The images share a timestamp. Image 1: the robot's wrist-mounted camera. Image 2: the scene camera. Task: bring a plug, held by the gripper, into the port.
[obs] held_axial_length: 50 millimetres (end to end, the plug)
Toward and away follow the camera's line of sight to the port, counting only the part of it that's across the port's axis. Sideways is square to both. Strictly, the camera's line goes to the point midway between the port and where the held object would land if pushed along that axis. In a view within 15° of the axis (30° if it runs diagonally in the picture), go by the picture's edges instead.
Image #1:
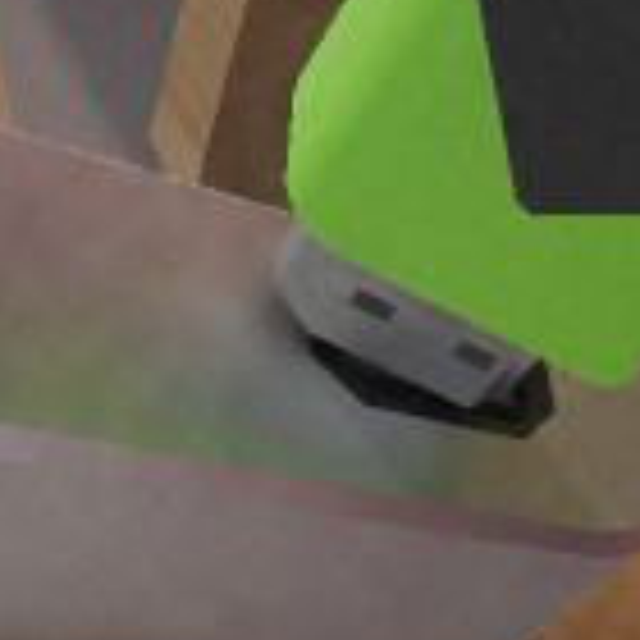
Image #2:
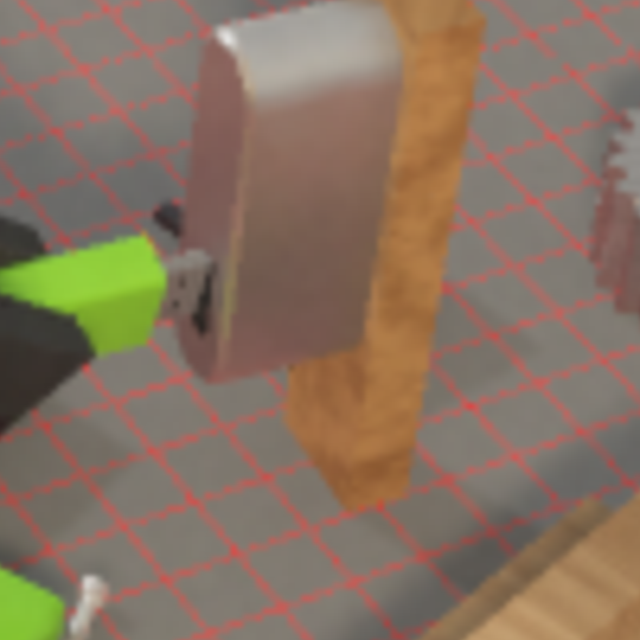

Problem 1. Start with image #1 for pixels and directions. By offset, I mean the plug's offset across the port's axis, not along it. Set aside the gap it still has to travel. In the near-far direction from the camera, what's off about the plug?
It's too near the camera.

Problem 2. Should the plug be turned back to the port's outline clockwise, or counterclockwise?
counterclockwise

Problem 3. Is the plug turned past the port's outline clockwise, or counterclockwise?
clockwise

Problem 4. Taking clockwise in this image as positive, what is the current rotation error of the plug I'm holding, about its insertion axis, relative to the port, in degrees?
+14°

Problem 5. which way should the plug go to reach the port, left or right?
right
